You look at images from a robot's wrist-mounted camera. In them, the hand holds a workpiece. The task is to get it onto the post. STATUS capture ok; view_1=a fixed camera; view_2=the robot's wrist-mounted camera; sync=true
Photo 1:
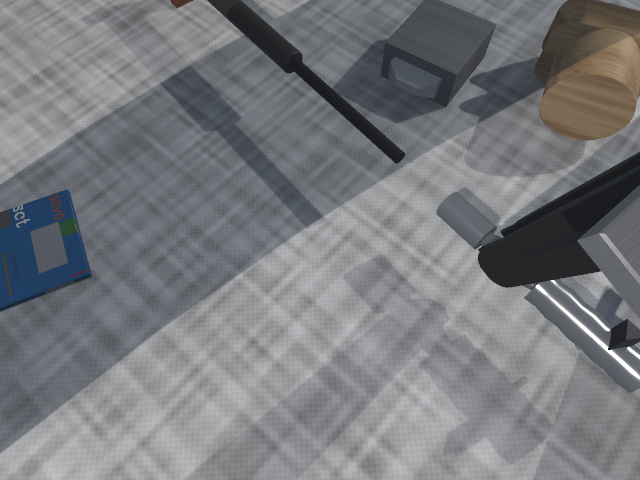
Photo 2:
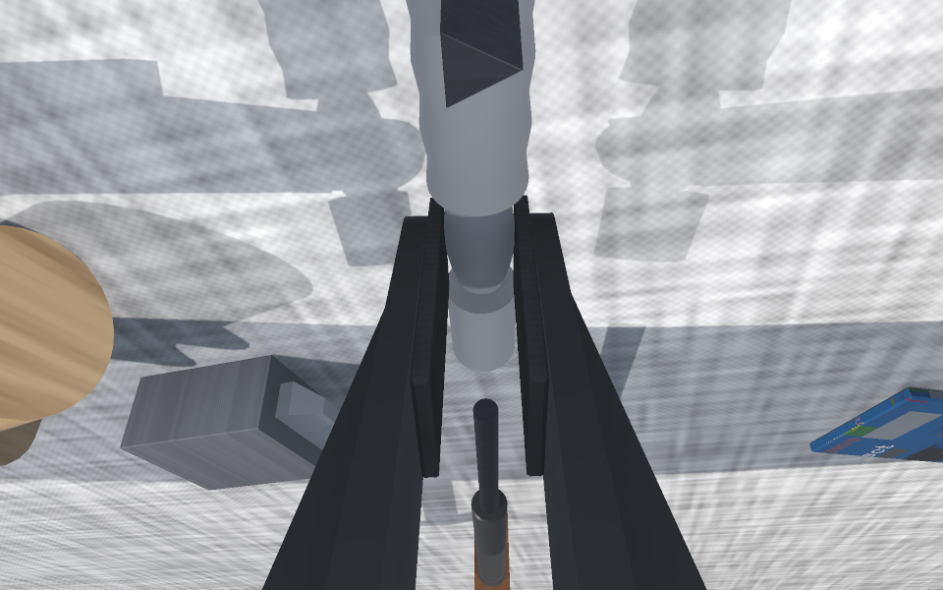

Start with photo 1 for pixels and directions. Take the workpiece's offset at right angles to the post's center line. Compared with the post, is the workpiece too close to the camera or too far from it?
Too far
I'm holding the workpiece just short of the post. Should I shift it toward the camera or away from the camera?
I should shift it toward the camera.
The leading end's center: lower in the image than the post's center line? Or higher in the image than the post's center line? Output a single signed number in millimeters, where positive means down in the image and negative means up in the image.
0.9
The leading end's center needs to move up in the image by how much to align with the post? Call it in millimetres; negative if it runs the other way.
0.9
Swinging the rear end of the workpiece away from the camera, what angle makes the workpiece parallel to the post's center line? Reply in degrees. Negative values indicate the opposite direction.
0.0
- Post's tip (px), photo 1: [400, 158]
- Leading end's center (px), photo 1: [446, 202]
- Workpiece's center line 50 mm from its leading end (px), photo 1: [550, 296]
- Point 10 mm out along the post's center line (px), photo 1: [417, 173]
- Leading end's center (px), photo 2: [483, 344]
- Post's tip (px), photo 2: [485, 410]
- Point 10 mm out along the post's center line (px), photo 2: [484, 390]
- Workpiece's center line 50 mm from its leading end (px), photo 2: [476, 145]
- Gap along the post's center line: 26.3 mm
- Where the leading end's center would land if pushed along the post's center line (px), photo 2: [485, 403]
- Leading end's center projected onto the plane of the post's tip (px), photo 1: [399, 160]
